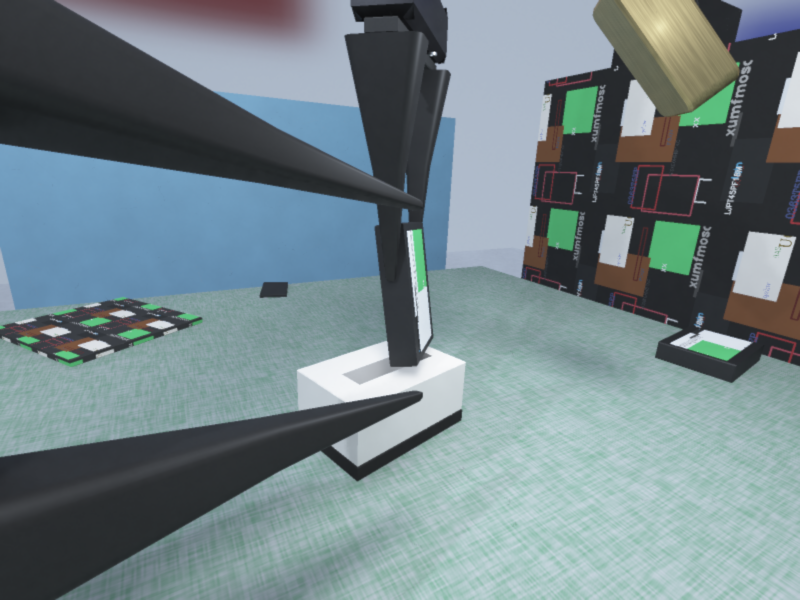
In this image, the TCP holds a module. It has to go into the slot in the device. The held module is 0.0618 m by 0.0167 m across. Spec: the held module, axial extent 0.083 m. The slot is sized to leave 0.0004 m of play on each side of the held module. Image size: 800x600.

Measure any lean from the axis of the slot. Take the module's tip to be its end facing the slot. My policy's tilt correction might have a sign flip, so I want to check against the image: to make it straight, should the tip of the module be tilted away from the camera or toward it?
The tip should be tilted away from the camera.

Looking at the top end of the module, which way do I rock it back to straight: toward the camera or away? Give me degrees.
Toward the camera, 7°

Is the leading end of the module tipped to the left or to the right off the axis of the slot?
Right

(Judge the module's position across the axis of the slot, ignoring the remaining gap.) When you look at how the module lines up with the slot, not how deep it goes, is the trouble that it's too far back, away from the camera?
Yes

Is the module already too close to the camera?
No

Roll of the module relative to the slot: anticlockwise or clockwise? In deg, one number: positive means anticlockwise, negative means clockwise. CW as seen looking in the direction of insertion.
33

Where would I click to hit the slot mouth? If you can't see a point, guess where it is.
(389, 364)

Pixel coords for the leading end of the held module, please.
(414, 351)

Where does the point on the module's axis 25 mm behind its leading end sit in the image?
(410, 314)

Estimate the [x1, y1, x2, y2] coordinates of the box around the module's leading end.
[392, 338, 432, 367]

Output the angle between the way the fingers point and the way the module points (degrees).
12 deg

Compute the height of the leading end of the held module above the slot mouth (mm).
4.4 mm

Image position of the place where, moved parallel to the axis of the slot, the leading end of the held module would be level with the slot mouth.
(413, 357)

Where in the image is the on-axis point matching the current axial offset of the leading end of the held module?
(389, 358)

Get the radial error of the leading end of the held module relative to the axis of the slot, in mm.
19.2 mm
